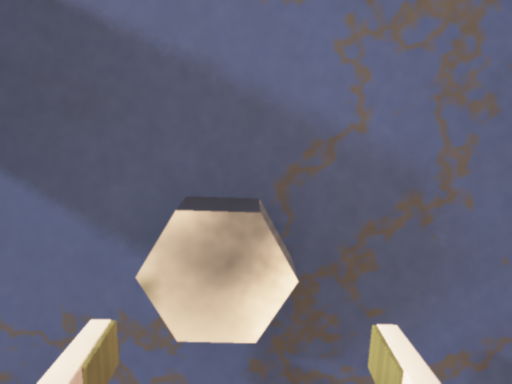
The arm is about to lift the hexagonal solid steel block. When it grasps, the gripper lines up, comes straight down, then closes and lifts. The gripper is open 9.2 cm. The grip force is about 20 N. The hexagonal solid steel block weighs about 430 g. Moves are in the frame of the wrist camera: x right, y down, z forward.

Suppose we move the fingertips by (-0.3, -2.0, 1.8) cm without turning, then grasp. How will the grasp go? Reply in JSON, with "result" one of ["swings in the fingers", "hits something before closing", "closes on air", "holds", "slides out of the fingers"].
{"result": "holds"}

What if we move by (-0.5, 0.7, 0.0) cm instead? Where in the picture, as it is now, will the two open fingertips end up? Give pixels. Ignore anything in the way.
(105, 360) and (357, 364)

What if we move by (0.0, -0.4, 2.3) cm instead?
(137, 311) and (353, 315)

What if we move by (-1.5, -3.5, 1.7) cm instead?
(97, 239) and (322, 244)

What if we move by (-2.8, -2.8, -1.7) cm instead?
(11, 276) and (299, 282)

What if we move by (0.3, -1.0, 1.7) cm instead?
(141, 301) and (364, 305)

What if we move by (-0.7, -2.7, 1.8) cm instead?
(118, 257) and (340, 262)
